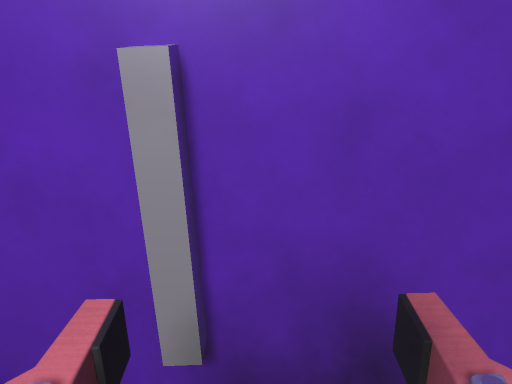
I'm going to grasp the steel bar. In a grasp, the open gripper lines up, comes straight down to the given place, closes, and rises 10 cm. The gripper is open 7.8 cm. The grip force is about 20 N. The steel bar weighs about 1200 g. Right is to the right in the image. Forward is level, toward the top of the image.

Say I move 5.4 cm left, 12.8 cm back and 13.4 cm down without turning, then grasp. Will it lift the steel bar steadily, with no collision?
No.

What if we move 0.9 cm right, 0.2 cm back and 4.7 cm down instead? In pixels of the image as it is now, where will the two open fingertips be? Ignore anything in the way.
(182, 255) and (379, 251)

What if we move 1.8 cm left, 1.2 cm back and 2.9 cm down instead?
(103, 303) and (317, 299)

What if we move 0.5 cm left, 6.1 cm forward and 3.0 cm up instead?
(19, 152) and (459, 143)
